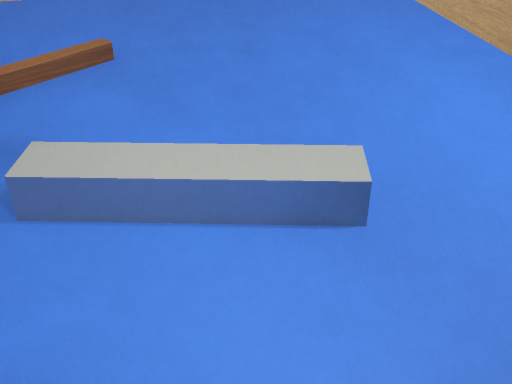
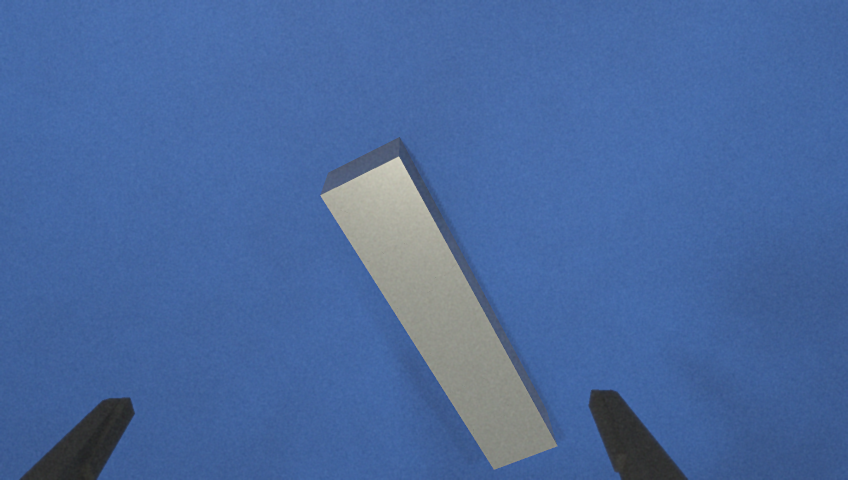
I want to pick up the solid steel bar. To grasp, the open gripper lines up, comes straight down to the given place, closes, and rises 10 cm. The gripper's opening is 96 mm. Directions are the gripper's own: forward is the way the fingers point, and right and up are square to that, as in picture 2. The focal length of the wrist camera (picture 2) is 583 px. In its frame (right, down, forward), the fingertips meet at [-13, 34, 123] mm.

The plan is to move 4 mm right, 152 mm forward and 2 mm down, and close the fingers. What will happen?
It slips out as the fingers close.

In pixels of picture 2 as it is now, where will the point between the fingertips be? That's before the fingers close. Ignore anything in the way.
[394, 165]
